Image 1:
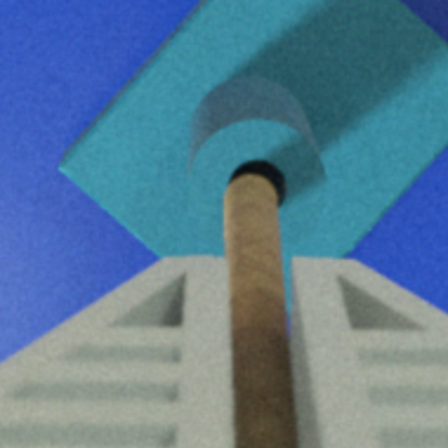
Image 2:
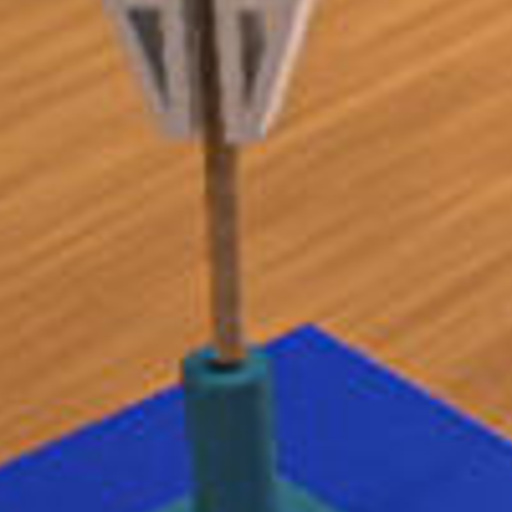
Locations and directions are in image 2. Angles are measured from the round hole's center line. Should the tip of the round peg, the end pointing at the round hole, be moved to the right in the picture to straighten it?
Yes

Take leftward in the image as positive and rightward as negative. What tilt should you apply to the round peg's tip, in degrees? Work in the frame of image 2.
-2°

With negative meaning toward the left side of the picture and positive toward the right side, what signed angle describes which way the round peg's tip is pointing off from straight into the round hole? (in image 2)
-2°

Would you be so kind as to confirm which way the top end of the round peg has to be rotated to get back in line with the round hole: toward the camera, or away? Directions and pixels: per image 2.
Toward

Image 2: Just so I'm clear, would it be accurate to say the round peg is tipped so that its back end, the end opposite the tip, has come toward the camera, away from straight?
No

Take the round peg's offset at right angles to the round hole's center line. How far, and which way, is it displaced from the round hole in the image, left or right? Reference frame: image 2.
0.8 mm right

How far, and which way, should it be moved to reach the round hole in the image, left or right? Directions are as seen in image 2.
0.8 mm left

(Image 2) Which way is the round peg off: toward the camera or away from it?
Away from the camera, 0.6 mm.
